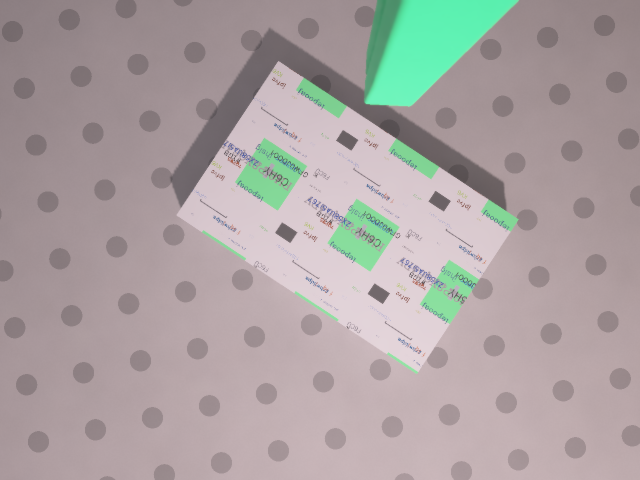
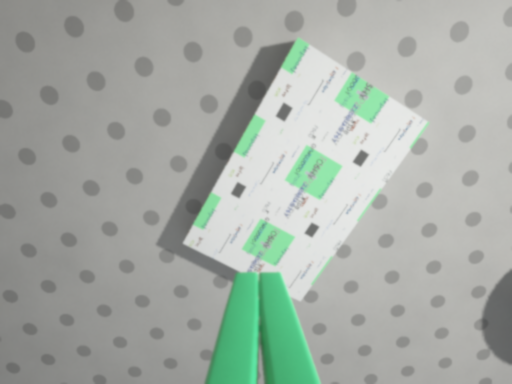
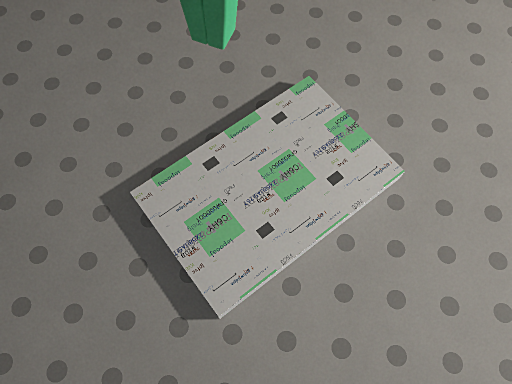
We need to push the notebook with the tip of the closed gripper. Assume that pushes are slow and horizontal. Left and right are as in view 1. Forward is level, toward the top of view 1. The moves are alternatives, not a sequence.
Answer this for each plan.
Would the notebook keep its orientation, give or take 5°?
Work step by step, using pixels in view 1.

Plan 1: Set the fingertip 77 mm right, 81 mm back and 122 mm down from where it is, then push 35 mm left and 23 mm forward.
Center of mass: (346, 218)
Path: (497, 317) to (431, 274)
The line of the push goes through the center of mass.
That leaves almost no lever to turn it.
Answer: Yes.

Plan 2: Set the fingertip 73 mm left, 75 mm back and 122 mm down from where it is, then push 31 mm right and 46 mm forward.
Center of mass: (346, 218)
Path: (215, 307) to (273, 220)
Looking along the push, its line passes 31 mm left of the center of mass.
Pushing on the left turns it clockwise.
Answer: No.

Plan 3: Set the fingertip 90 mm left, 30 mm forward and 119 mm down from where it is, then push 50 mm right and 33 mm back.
Center of mass: (346, 218)
Path: (180, 106) to (277, 170)
Looking along the push, its line passes 1 mm left of the center of mass.
That leaves almost no lever to turn it.
Answer: Yes.

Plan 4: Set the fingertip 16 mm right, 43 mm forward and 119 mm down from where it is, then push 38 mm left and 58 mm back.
Center of mass: (346, 218)
Path: (383, 80) to (310, 191)
Looking along the push, its line passes 24 mm right of the center of mass.
Pushing on the right turns it counterclockwise.
Answer: No.

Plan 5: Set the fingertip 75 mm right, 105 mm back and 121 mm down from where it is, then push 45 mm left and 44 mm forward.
Center of mass: (346, 218)
Path: (496, 363) to (411, 280)
The line of the push goes through the center of mass.
That leaves almost no lever to turn it.
Answer: Yes.

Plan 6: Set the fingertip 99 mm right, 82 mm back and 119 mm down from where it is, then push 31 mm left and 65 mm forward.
Center of mass: (346, 218)
Path: (542, 320) to (482, 195)
Looking along the push, its line passes 69 mm right of the center of mass.
Pushing on the right turns it counterclockwise.
Answer: No.
